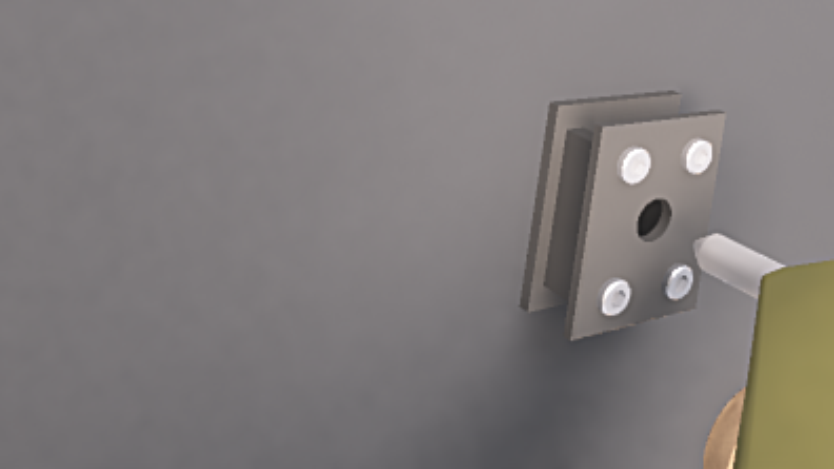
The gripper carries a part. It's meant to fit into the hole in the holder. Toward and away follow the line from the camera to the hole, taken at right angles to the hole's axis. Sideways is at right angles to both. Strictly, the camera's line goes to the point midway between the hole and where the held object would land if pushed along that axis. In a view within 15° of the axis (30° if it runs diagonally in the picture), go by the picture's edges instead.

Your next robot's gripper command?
It's lined up and straight, so push it straight in.
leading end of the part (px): [696, 244]
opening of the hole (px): [654, 220]
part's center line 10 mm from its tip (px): [748, 270]
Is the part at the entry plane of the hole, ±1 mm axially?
no
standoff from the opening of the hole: 9.3 mm
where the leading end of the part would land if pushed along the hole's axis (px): [652, 221]
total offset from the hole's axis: 0.3 mm
